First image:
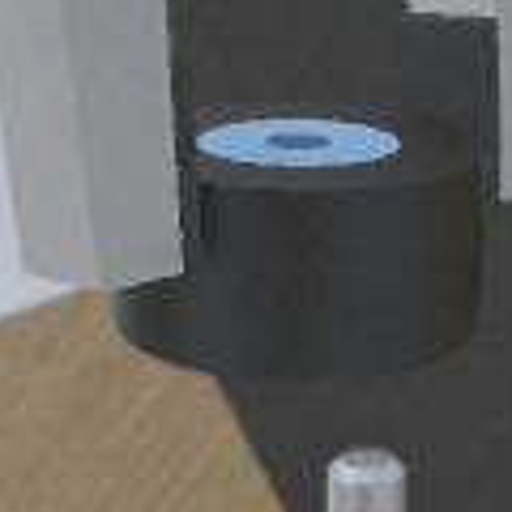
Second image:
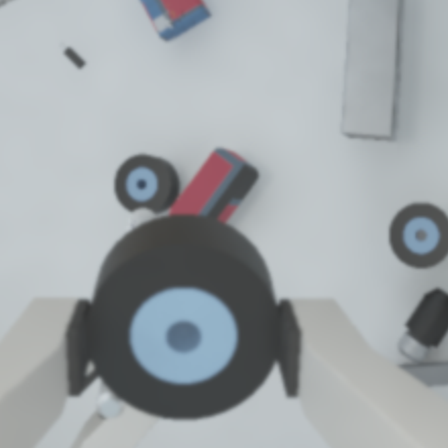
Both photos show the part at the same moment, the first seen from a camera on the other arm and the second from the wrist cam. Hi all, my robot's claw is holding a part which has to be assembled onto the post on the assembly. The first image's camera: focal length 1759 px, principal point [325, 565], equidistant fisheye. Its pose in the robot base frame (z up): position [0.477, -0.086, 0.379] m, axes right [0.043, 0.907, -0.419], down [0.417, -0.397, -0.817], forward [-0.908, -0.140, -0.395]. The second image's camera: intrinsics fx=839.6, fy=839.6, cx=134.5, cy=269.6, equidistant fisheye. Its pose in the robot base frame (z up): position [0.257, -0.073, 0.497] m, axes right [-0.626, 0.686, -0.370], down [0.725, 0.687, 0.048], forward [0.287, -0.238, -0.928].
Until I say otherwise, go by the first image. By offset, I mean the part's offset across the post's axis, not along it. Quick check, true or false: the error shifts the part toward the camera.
False

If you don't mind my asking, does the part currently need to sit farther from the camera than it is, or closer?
closer

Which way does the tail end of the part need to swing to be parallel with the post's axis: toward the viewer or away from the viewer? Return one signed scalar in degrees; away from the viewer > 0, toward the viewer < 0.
2.3

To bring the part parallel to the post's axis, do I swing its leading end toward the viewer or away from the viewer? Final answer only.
toward

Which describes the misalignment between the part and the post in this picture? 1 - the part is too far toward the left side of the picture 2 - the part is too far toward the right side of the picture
1

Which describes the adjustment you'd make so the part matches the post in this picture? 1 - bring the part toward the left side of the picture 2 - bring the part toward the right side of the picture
2
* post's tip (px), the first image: [366, 458]
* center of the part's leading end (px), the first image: [295, 320]
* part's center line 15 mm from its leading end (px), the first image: [297, 177]
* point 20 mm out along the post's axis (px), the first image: [365, 230]
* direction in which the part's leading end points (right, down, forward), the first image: [-0.02, 0.89, 0.45]
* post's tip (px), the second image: [109, 407]
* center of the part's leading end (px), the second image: [184, 297]
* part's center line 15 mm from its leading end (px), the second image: [183, 328]
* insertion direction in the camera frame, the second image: [0.06, -0.32, 0.94]
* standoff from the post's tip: 2.9 mm
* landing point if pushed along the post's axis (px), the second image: [184, 292]
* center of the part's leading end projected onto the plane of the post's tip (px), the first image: [296, 346]
